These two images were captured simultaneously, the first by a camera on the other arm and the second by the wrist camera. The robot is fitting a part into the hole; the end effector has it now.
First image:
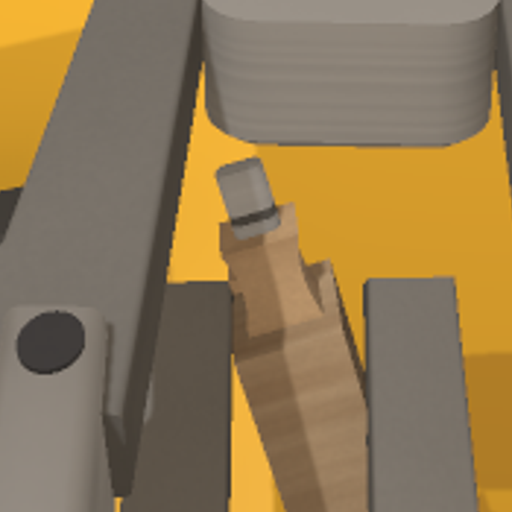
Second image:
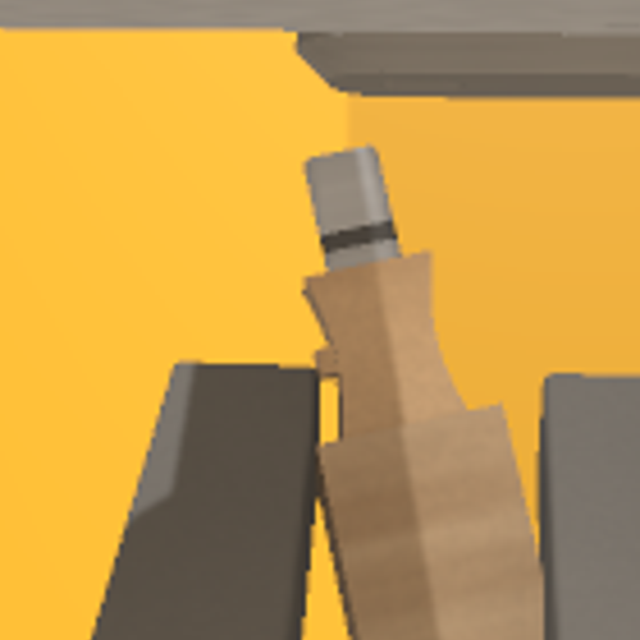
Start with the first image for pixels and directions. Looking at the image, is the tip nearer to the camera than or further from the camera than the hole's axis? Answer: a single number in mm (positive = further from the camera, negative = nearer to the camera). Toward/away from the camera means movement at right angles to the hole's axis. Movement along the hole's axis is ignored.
-0.7
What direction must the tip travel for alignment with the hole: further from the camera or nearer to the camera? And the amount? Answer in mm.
Further, 0.7 mm
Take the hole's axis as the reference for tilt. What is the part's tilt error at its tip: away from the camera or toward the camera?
The tip is off by 4° away from the camera.
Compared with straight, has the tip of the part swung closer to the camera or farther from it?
farther
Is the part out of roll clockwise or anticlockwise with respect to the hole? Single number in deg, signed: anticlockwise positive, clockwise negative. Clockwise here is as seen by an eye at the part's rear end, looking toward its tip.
-9
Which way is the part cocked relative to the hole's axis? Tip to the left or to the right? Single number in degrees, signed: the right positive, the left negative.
-14
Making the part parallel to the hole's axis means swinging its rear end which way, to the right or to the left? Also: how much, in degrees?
Left, 14°
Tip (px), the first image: [237, 166]
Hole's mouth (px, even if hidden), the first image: [289, 121]
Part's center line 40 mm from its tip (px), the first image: [329, 450]
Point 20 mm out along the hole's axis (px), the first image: [289, 271]
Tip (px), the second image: [339, 155]
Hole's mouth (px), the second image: [421, 85]
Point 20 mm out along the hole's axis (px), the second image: [414, 384]
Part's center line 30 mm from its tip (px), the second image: [441, 604]
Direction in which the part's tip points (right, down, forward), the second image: [-0.23, -0.95, 0.20]
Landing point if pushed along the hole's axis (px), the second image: [341, 81]
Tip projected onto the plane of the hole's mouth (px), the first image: [236, 127]
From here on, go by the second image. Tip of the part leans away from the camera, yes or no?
Yes
